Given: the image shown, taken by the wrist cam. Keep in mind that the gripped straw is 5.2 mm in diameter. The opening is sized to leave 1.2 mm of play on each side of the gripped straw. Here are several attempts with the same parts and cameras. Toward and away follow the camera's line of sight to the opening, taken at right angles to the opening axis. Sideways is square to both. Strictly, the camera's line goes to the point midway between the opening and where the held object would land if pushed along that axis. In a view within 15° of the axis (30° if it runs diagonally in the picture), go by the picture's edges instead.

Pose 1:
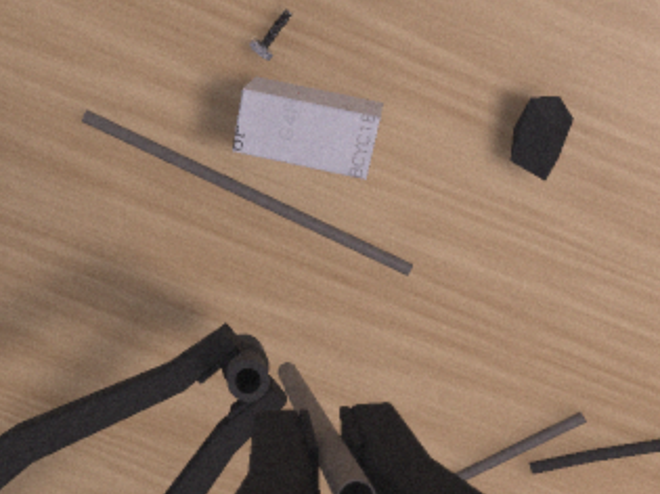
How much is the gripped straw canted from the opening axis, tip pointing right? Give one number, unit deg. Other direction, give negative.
0

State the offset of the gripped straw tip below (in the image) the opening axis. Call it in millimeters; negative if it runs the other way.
-6

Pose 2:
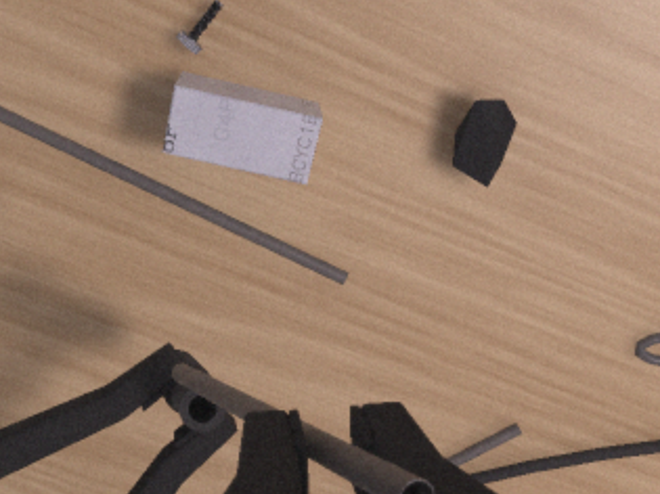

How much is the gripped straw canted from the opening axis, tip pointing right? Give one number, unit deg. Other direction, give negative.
-8

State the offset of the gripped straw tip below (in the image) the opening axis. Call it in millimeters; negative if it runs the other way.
-10

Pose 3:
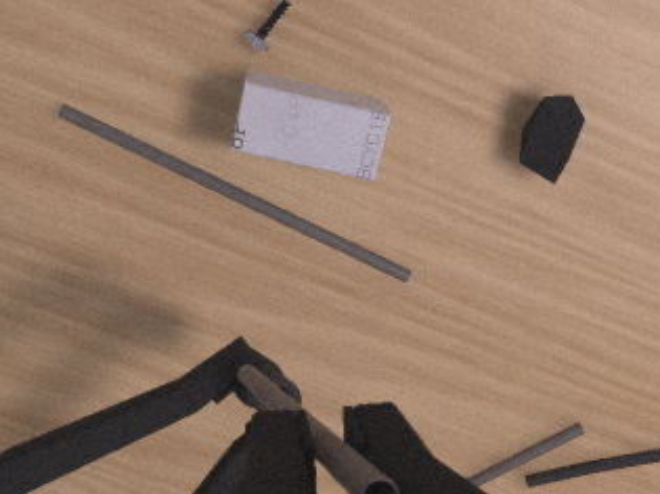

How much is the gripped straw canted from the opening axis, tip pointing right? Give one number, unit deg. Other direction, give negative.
0

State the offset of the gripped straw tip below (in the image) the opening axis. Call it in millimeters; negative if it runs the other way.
-7

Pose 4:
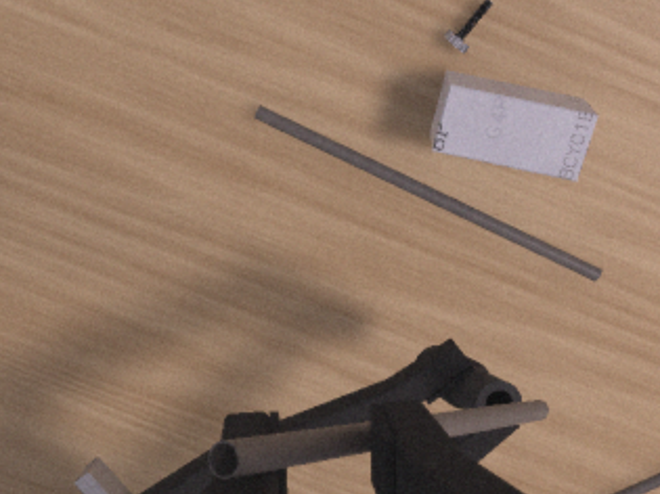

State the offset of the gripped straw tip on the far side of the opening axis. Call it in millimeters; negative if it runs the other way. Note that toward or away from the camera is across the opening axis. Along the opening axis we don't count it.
3
